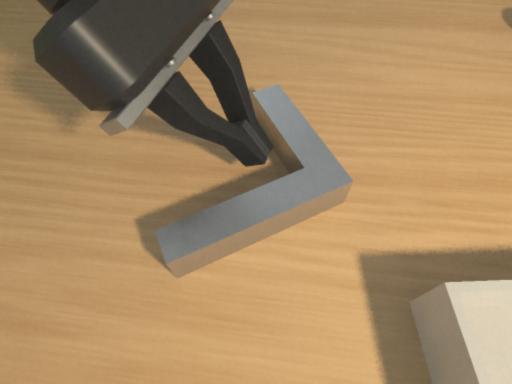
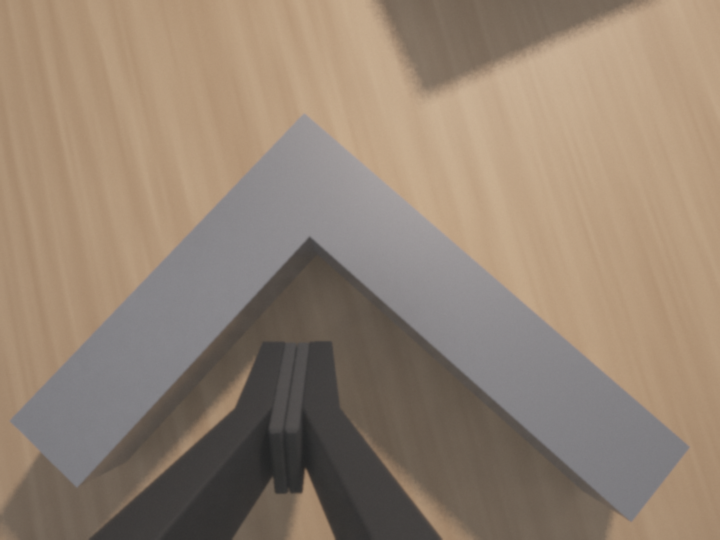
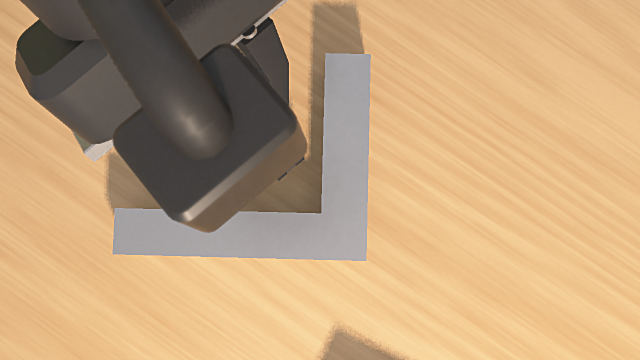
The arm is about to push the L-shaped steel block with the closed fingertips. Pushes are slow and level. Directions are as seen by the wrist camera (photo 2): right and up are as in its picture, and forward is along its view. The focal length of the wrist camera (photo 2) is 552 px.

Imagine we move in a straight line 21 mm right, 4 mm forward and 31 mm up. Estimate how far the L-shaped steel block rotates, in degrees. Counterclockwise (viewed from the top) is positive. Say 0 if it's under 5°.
0

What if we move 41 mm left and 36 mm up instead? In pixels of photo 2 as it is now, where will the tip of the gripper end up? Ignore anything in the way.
[102, 199]

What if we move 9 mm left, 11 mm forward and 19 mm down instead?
[265, 443]
